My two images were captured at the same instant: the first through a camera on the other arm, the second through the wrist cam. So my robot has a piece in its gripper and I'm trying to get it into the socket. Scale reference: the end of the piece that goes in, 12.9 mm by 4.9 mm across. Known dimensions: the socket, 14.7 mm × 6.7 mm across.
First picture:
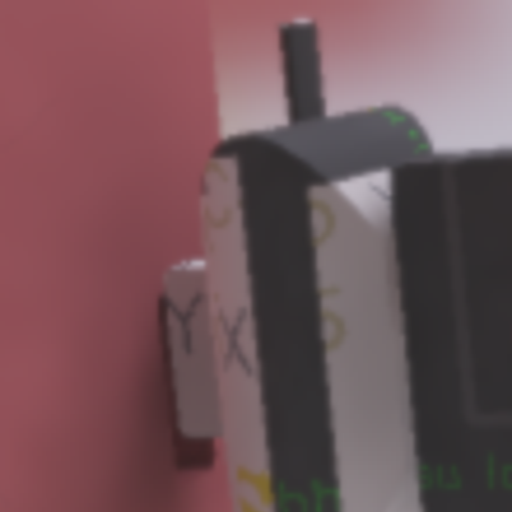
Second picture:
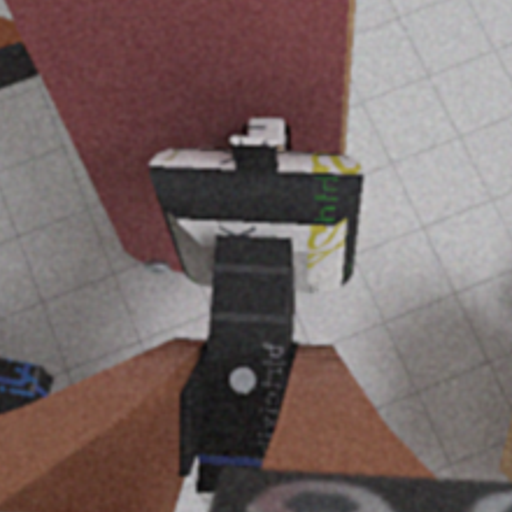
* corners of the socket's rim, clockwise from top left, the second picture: (241, 121), (290, 123), (292, 169), (248, 168)
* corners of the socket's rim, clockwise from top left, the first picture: (155, 292), (196, 279), (217, 468), (178, 487)
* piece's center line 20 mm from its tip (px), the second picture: (258, 273)
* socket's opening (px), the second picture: (268, 146)
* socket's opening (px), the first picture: (187, 382)
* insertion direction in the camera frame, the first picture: [-0.90, 0.03, 0.44]
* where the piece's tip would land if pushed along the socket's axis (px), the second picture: (268, 138)
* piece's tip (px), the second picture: (268, 139)
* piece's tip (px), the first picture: (185, 349)
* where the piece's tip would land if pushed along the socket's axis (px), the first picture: (184, 349)
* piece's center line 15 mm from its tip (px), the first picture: (369, 341)
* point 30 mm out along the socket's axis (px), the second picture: (254, 348)
